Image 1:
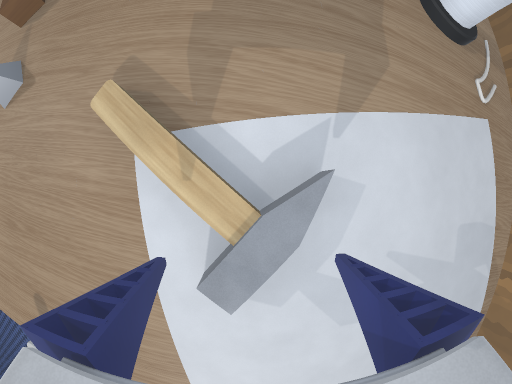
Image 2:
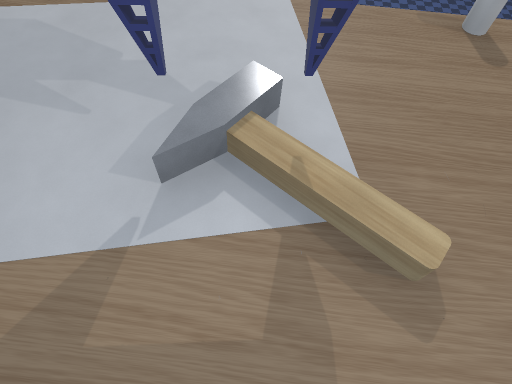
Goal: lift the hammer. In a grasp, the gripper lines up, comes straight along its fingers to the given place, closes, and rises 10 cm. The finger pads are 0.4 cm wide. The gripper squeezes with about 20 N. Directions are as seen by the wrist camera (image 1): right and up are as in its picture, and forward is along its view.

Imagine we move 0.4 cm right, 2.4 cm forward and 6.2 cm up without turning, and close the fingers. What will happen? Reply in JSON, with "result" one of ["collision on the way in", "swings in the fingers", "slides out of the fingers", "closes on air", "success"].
{"result": "closes on air"}

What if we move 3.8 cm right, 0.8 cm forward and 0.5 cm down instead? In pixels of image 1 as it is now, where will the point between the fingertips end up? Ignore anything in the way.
[323, 265]

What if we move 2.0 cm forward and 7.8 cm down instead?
[252, 358]

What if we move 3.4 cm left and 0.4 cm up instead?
[181, 251]
